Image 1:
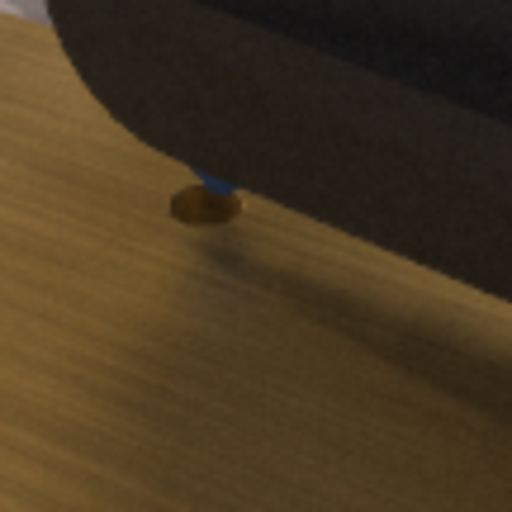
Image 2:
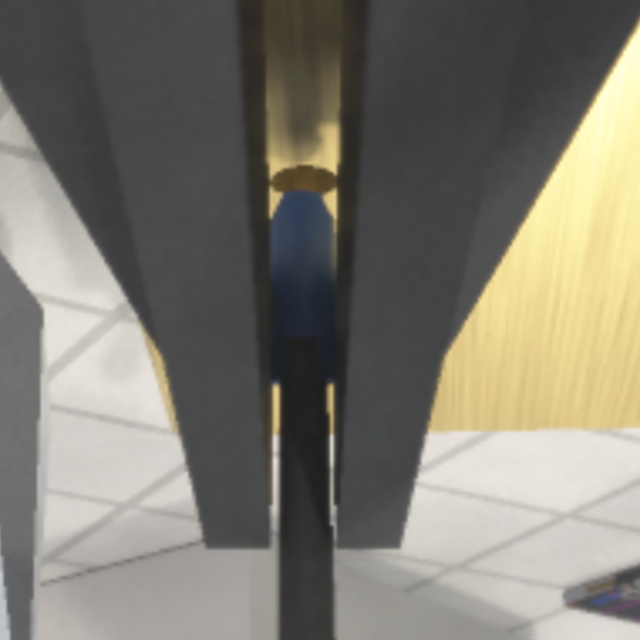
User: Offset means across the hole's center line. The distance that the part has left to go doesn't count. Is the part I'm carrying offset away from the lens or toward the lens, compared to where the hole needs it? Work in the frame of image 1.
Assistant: It's offset toward the lens.
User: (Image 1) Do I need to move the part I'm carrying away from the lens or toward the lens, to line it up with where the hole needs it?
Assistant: I need to move it away from the lens.
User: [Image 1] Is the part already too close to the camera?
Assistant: Yes
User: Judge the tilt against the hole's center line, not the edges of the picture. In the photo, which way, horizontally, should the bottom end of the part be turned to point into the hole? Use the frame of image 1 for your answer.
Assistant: Left
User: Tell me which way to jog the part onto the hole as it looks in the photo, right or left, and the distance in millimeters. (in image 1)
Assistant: Left, 2 millimeters
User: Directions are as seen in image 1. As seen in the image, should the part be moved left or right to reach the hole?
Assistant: Left
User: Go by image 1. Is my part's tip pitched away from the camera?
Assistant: No.
